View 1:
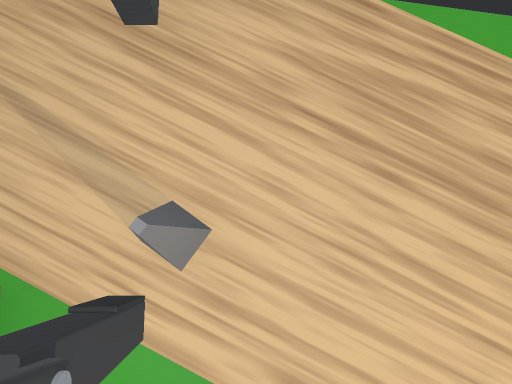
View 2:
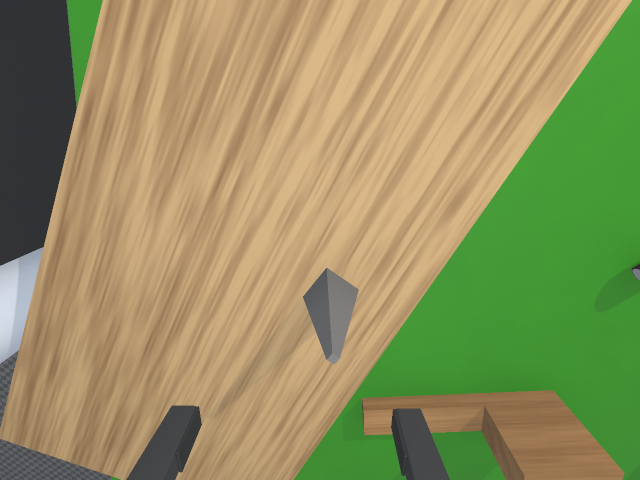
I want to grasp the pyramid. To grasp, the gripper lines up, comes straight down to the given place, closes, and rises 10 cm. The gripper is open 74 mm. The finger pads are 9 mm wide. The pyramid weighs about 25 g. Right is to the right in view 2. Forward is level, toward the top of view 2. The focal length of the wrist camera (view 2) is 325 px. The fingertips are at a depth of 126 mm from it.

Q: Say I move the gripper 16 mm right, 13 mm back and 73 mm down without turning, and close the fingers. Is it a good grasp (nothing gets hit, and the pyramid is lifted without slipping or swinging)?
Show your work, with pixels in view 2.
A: Open fingertips: [272, 331] and [392, 332]
Their height above the table: 50 mm
Way in: clear.
The fingers overlap it by 24 mm from their tips.
Width at the pads: 18 mm
Once gripped, the pads press on it about 15° from head-on.
Weight: about 25 g
Center of mass: [331, 308], 1 mm horizontally from the middle of where it's gripped
The pads can hold that.
Answer: Yes.

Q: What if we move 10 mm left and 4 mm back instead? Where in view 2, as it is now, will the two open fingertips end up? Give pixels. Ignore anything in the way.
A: [175, 421] and [365, 424]
